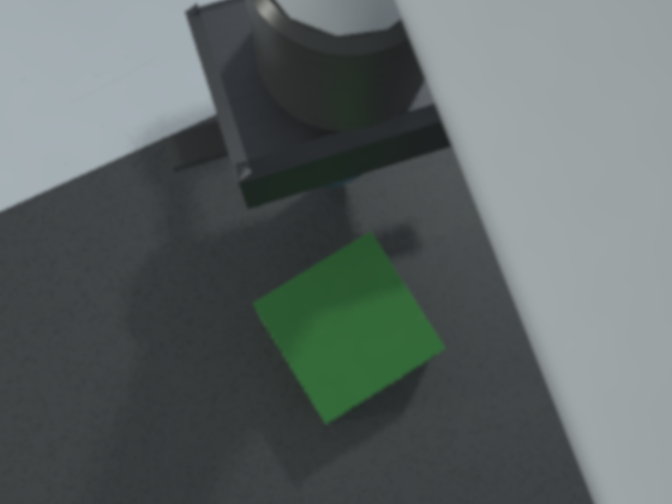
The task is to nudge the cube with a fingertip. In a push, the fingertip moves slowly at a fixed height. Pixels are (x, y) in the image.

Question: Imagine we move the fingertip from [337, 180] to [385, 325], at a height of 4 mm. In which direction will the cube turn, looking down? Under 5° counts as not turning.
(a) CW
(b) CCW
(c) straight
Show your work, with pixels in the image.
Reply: In the image, it goes mostly down.
The center of mass is at [347, 333]. Projected to the push's height, it's at [346, 338].
The push's line passes right of the center of mass.
Pushing down, right of the center of mass, turns it clockwise.
Answer: a
